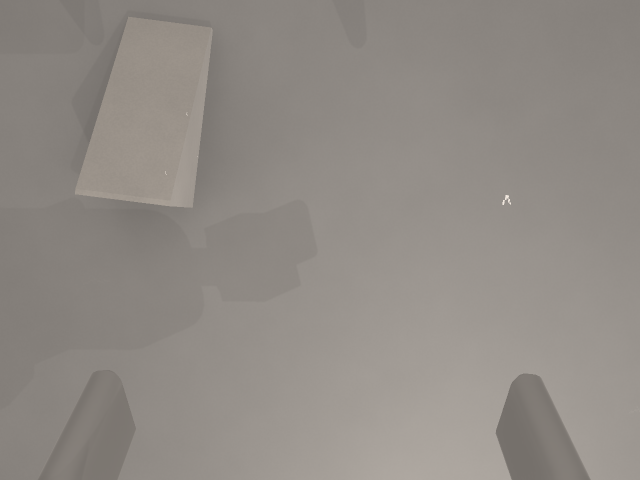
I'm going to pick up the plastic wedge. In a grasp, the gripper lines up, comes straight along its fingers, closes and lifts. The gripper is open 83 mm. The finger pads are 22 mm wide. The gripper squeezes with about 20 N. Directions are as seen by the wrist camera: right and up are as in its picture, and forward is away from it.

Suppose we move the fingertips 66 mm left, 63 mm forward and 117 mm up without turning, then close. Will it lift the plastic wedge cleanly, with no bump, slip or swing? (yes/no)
no

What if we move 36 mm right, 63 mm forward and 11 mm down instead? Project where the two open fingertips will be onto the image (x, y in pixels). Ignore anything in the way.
(300, 371) and (536, 373)

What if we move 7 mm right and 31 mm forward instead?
(196, 364) and (485, 367)

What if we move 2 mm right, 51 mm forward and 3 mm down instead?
(197, 359) and (450, 361)

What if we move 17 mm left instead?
(56, 398) and (426, 401)
